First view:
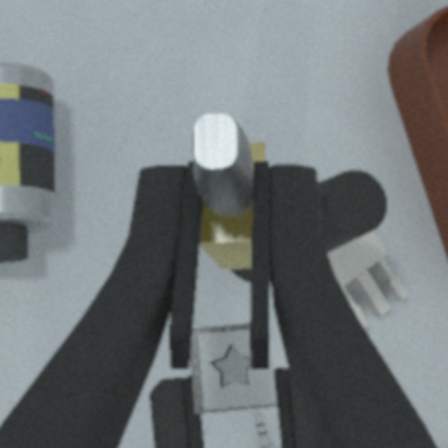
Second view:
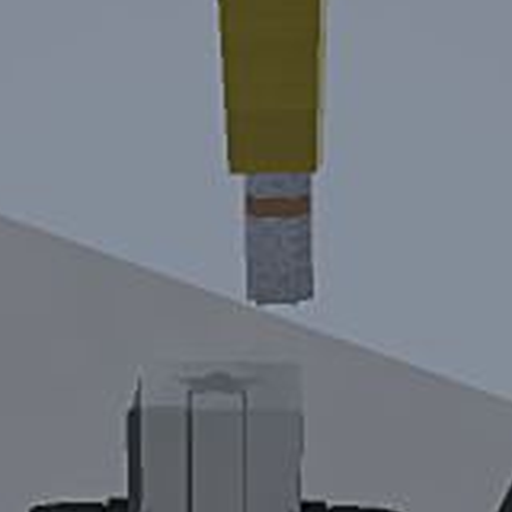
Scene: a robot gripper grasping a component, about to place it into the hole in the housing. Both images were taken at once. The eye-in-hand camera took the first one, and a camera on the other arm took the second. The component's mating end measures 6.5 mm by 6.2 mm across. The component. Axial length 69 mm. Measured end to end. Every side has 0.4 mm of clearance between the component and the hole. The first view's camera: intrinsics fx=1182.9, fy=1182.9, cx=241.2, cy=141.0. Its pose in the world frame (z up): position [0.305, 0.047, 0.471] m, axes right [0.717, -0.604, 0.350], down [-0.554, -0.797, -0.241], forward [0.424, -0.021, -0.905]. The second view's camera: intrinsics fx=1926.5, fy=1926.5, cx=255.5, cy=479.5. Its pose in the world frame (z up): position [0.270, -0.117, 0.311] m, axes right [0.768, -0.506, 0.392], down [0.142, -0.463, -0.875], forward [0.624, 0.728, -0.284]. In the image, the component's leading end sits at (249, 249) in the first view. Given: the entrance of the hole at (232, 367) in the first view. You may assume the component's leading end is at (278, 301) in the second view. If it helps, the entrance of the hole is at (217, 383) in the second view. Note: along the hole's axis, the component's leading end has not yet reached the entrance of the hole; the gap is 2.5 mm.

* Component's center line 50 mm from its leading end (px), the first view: (227, 178)
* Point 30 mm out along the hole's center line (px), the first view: (224, 365)
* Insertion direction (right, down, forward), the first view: [0.03, 0.20, 0.98]
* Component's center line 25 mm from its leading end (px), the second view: (275, 36)
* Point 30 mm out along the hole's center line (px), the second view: (218, 32)
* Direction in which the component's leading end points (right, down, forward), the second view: [0.02, 0.97, 0.23]
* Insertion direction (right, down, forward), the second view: [-0.01, 0.95, 0.32]
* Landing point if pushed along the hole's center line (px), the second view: (278, 326)
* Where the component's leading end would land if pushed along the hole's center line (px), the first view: (249, 250)
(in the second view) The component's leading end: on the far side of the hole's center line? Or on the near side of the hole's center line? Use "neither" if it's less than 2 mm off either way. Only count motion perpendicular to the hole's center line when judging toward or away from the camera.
Far side
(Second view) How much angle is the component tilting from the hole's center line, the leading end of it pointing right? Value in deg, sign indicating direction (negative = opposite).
1
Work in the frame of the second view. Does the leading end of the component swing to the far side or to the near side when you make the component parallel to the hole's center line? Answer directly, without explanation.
Far side
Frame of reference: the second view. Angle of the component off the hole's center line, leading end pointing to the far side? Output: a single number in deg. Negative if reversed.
-5
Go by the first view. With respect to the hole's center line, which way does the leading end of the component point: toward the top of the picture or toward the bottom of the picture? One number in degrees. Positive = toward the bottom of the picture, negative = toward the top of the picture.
5
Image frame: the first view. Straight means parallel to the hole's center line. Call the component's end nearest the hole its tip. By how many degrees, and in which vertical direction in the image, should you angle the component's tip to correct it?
5° up
